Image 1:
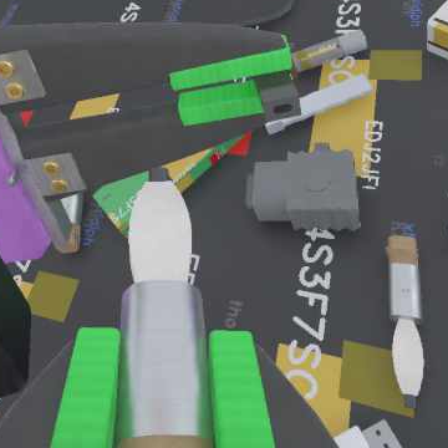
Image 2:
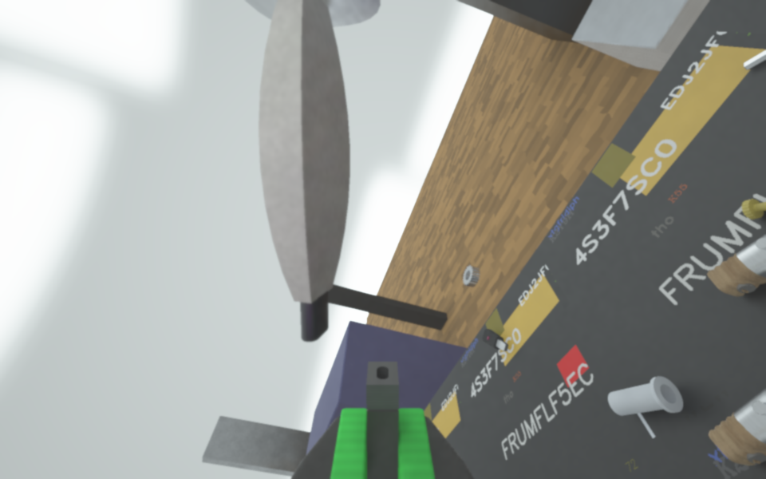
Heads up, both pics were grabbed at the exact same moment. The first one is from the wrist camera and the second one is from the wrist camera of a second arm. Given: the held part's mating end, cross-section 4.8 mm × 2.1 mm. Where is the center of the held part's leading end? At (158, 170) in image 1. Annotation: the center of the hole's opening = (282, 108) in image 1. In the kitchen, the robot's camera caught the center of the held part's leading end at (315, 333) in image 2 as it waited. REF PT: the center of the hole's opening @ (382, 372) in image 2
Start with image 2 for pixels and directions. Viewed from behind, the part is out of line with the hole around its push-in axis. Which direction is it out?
Clockwise

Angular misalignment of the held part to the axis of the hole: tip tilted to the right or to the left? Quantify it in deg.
Left, 1°

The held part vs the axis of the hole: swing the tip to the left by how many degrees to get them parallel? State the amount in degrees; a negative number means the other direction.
-1

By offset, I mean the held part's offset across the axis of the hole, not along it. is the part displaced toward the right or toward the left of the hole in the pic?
toward the left

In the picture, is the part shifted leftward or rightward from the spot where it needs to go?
It's shifted leftward.

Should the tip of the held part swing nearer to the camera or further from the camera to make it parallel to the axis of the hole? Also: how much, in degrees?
0°

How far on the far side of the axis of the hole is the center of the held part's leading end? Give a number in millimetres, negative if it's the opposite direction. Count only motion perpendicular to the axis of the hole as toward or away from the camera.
-33.6

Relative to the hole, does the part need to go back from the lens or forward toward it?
Back from the lens, 33.6 mm.
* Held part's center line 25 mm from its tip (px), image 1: (160, 254)
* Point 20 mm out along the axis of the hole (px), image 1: (300, 153)
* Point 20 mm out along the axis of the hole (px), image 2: (382, 288)
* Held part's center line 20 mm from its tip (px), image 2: (311, 161)
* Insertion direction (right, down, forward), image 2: [0.00, 0.99, 0.16]
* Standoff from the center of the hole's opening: 25.0 mm
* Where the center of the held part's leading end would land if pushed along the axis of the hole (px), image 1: (157, 111)
